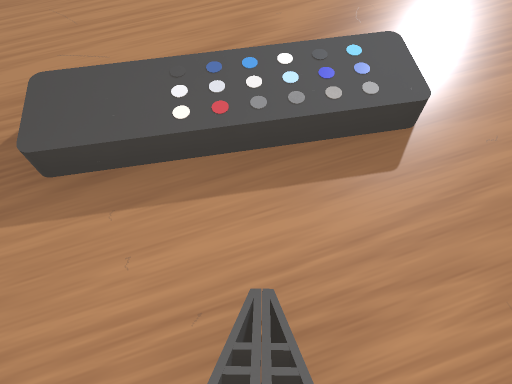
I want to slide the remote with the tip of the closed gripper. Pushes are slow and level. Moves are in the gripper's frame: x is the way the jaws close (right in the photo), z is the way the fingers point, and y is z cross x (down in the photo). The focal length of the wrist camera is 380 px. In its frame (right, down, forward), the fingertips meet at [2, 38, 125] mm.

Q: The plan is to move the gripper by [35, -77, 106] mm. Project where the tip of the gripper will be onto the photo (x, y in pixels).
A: [335, 42]

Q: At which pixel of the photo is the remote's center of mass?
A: [227, 100]

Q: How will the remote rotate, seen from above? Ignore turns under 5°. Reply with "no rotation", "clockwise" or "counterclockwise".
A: counterclockwise

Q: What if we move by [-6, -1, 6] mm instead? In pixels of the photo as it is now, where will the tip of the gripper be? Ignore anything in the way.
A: [245, 292]
